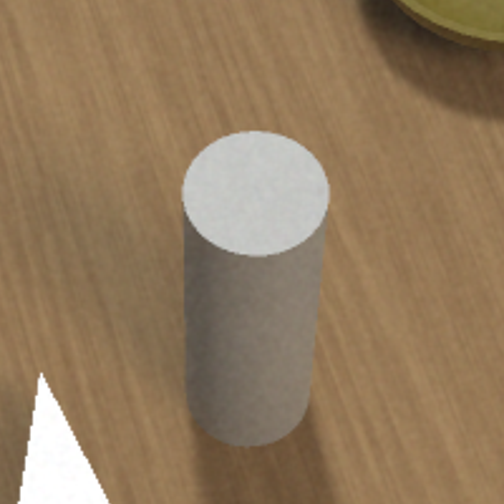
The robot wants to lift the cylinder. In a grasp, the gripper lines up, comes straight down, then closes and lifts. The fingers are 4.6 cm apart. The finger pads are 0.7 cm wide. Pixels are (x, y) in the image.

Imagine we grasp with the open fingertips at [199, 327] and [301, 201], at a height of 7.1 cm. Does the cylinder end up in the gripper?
Yes.
